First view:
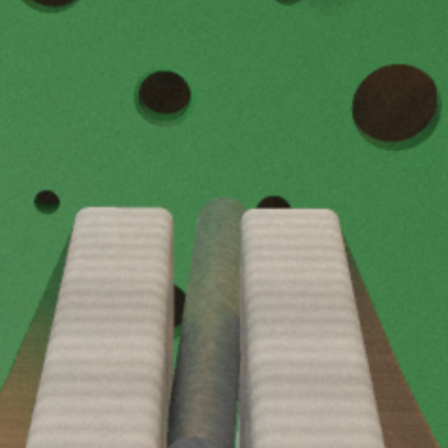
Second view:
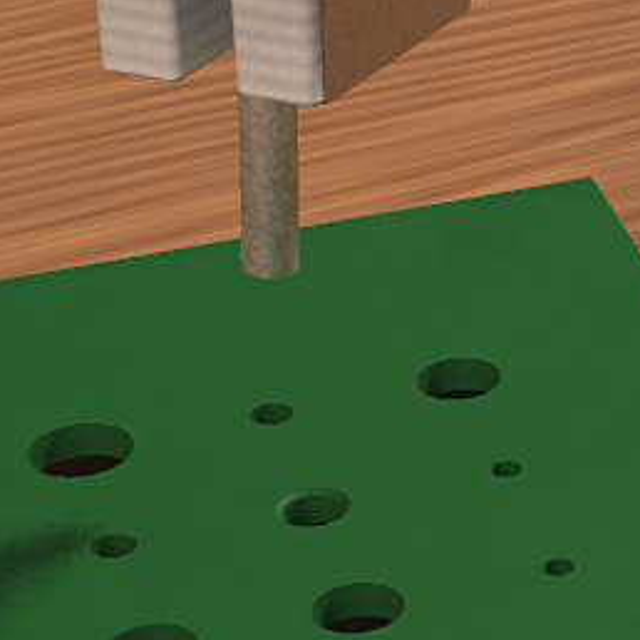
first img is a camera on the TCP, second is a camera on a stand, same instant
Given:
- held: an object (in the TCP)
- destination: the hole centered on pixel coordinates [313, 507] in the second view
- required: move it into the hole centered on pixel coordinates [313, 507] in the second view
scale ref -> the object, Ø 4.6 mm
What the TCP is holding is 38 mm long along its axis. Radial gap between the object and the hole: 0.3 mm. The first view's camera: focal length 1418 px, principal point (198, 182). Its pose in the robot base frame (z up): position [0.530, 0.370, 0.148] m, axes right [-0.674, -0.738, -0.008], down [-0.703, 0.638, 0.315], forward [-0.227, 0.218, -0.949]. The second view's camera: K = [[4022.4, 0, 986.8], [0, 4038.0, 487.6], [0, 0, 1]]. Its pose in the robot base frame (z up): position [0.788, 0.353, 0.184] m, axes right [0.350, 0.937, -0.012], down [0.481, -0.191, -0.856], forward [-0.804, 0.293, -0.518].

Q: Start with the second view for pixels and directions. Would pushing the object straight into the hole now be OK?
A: No. Swing the object's rear end 5 degrees left and 2 degrees toward the camera, pivoting on its tip. Shift the object 1.2 mm right and 8.6 mm toward the camera. Then push it straight in.
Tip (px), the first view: (224, 221)
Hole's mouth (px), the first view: (164, 97)
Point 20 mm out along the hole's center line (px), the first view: (157, 158)
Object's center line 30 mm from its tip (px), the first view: (203, 404)
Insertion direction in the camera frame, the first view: [0.01, -0.31, 0.95]
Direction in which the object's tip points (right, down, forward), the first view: [0.06, -0.39, 0.92]
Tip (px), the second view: (270, 266)
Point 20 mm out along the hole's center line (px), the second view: (288, 289)
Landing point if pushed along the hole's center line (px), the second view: (292, 455)
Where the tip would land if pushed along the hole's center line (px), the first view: (222, 160)

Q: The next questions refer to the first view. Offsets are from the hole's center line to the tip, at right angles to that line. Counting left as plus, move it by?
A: 6.0 mm

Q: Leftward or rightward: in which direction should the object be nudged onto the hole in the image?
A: Leftward
